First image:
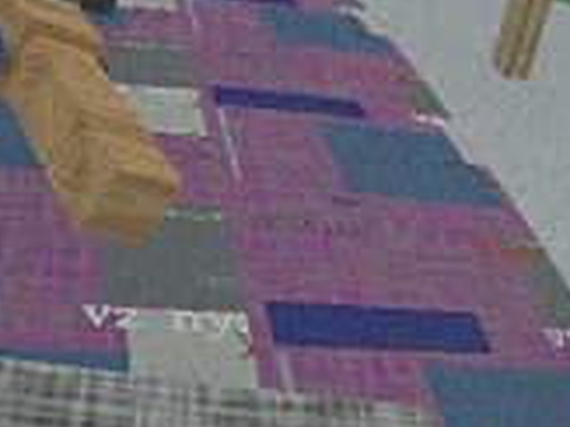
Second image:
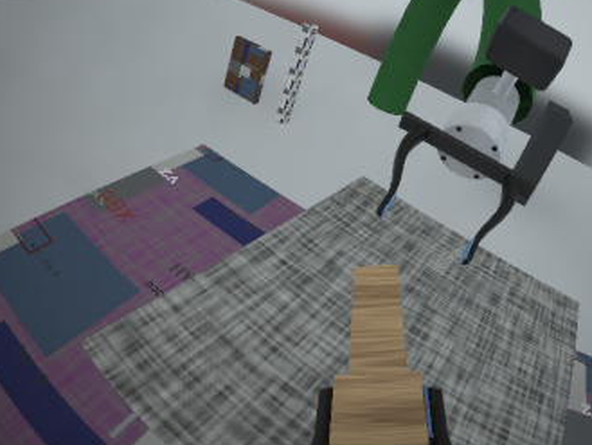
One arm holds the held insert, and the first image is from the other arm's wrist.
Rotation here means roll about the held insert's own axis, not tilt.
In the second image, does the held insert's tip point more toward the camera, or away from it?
away
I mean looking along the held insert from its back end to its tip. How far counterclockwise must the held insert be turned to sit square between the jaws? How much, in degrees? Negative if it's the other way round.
-4
